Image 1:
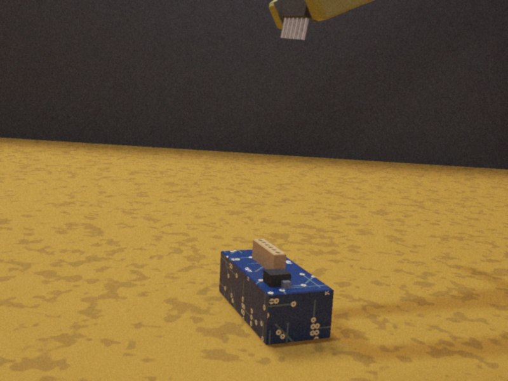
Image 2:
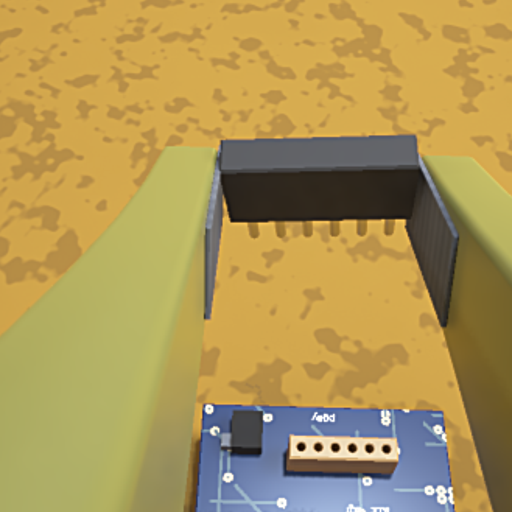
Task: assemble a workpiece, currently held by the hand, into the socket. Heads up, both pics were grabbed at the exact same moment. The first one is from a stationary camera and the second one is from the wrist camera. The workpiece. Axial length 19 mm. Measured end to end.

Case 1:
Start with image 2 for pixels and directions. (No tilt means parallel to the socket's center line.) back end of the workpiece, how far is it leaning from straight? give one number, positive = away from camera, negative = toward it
-7.5°
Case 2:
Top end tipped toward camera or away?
toward
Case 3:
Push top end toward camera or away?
away
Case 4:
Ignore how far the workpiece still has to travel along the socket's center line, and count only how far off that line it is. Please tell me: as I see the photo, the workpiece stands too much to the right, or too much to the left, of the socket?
Too much to the left
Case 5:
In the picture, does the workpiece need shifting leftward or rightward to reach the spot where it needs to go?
It needs shifting rightward.
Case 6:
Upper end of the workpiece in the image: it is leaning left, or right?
left
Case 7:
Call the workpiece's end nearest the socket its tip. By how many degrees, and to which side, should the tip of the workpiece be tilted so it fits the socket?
4.3° to the left
